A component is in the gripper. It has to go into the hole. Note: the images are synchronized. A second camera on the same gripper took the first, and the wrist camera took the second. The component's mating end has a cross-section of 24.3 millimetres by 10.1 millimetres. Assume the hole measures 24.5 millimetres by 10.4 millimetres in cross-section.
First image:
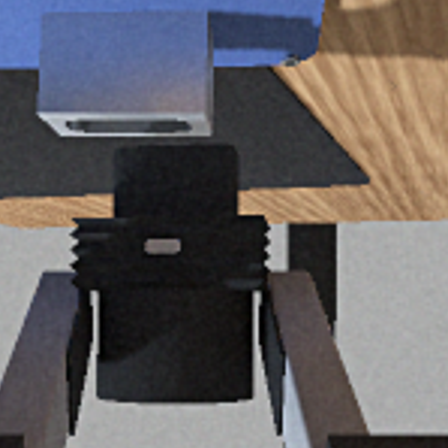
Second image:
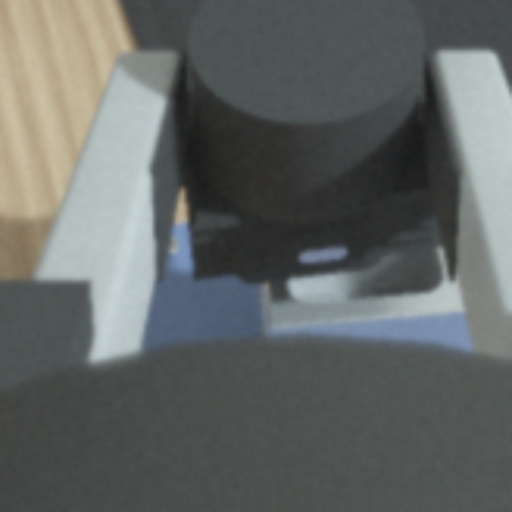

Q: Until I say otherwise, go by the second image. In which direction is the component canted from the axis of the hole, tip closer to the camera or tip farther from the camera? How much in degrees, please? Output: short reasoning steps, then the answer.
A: If it were straight, the component would be seen about 34° from end-on
It's seen about 35° from end-on
Its rear end leans 35 - 34 = 1° farther from the camera, so its tip points closer to the camera
Final answer: Closer, 1 degree

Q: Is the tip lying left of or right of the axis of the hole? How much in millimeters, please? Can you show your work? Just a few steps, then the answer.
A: Tip at [306, 251], hole at [365, 270]
Gap along the axis ≈ 4.3 mm
Pushed straight in, it lands at [305, 266]
Its miss has a component of 59.6 px left
Scale that way ≈ 6.38 px/mm
Offset = 59.6 / 6.38 = 9.3 mm
Final answer: Left, 9.3 mm

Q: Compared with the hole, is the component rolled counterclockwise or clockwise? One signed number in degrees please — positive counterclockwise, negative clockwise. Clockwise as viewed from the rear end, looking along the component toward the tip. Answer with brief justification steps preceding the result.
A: Across its tip, its midline runs from [232, 261] to [379, 241]
Matched to the hole, that would run from [231, 258] to [380, 244]
So it's rolled about 3° counterclockwise
Final answer: 3

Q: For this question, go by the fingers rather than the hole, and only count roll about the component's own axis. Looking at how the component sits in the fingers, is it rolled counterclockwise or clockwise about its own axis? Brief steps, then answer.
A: Across its tip, its midline runs from [232, 261] to [379, 241]
Square in the fingers, that would run from [231, 251] to [380, 251]
So it's rolled about 9° counterclockwise
Final answer: Counterclockwise

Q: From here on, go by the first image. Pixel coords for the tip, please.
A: [175, 149]

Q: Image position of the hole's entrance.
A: [128, 126]

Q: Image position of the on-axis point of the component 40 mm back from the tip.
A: [175, 357]

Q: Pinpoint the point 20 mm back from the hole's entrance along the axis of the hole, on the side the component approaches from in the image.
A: [125, 229]

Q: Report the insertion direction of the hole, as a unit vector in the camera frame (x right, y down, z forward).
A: [0.02, -1.00, 0.08]

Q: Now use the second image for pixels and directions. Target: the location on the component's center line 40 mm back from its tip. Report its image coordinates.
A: [306, 76]

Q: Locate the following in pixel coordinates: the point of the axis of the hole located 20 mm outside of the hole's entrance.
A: [373, 193]

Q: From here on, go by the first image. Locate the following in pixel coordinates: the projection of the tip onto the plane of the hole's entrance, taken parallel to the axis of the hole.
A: [176, 128]
